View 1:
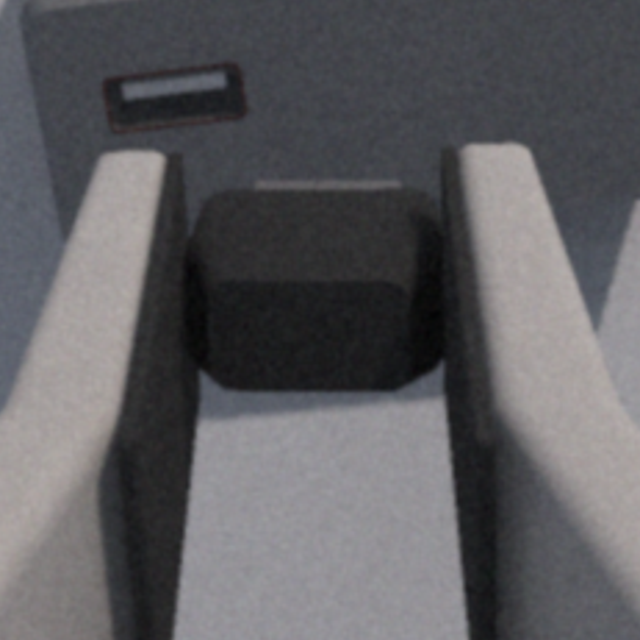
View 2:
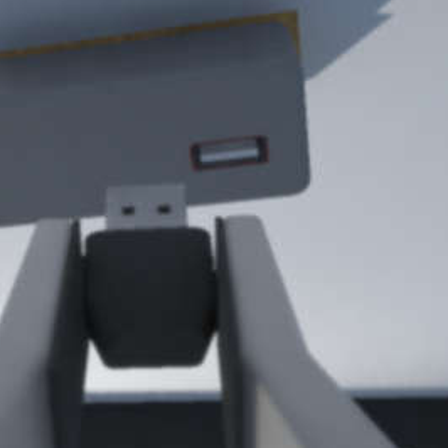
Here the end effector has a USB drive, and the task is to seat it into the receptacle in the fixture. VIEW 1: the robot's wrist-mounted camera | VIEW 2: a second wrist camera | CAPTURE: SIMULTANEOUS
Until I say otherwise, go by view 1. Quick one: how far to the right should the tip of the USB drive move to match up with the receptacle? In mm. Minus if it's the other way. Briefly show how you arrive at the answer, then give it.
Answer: Tip at (327, 206), receptacle at (174, 98)
Gap along the axis ≈ 16.7 mm
Pushed straight in, it lands at (329, 131)
Its miss has a component of 157.8 px to the right
Scale that way ≈ 10.88 px/mm
Offset = 157.8 / 10.88 = 14.5 mm
=> -14.5
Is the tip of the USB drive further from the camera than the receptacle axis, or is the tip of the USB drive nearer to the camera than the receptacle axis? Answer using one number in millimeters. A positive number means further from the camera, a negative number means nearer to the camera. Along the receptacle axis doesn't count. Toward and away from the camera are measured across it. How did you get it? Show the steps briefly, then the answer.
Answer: View 1: tip at (327, 206), receptacle at (174, 98)
View 2: tip at (145, 195), receptacle at (229, 153)
Let g be the gap along the axis, d the offset away from view 1's camera, and s the offset to the right in view 1
s ≈ 14.5 mm
In view 1 it looks 5.1 mm out along the axis: 0.36 g + 0.92 d - 0.12 s = 5.1
In view 2 it looks 4.6 mm out along the axis: 0.54 g - 0.8 d - 0.26 s = 4.6
Solving: g = 16.8 mm, d = 0.9 mm
=> 0.9
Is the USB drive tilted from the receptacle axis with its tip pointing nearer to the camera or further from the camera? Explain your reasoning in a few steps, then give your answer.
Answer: Tip at (327, 206)
20 mm back along its center line: (315, 288)
If it were straight, that would be at (324, 323)
The difference has a component of 31.2 px nearer to the camera
At about 12.8 px/mm, that's 31.2 / 12.8 = 2.4 mm
Its tail end leans asin(2.4 / 20) = 7° that way, so its tip points further from the camera
=> Further
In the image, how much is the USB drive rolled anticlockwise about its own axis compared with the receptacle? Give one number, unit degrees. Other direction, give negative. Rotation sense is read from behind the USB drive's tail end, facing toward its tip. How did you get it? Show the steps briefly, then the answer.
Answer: Across its tip, its midline runs from (254, 207) to (400, 206)
Matched to the receptacle, that would run from (255, 214) to (400, 198)
So it's rolled about 6° clockwise
=> -6
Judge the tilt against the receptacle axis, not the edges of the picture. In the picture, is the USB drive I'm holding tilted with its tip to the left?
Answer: No
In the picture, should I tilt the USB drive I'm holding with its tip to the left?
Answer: Yes
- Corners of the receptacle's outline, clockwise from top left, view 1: (104, 81), (237, 64), (245, 115), (113, 130)
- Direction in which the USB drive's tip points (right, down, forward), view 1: [0.14, -0.15, 0.98]
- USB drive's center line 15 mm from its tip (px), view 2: (148, 267)
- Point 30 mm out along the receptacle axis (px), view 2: (246, 267)
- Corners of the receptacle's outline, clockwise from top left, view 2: (191, 145), (264, 136), (267, 161), (194, 169)
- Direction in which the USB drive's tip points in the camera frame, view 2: [0.04, -0.61, 0.79]
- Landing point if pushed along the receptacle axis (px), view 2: (145, 138)
